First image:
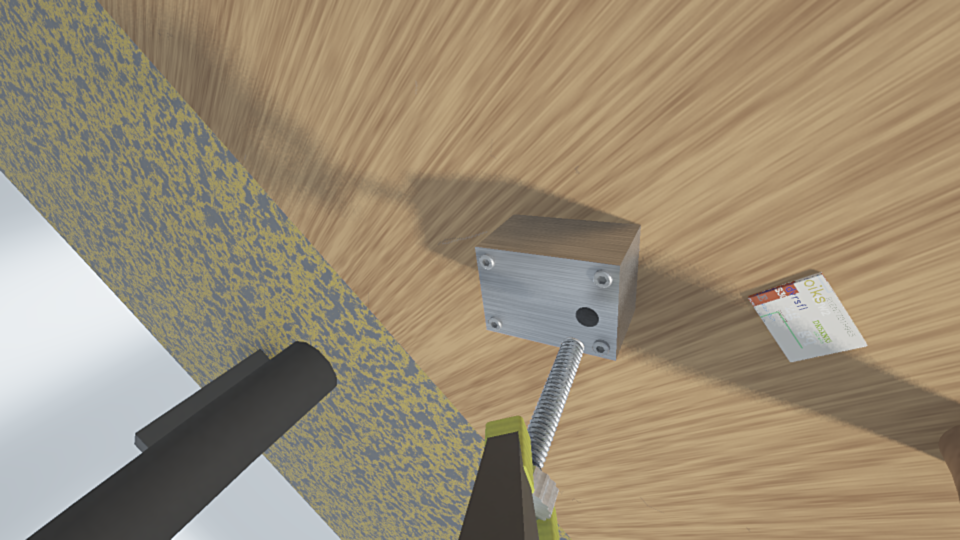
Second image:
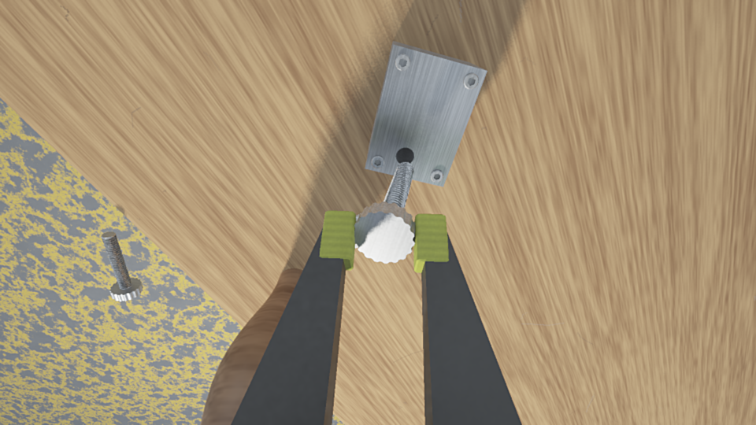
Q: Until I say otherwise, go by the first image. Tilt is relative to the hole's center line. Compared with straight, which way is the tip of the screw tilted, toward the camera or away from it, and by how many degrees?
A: Toward the camera, 7.9°
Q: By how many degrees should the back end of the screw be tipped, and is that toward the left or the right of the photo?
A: 5.6°, toward the left.
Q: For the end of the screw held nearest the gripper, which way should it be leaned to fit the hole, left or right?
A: left
